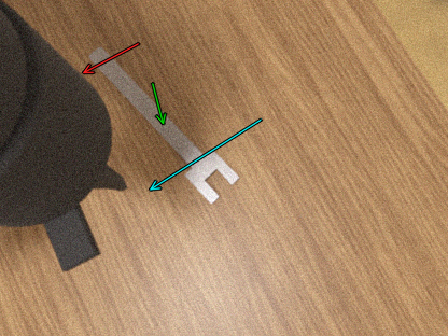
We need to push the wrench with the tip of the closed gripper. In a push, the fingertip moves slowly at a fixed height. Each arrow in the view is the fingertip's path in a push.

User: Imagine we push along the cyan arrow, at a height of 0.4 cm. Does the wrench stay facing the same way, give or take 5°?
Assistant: No.
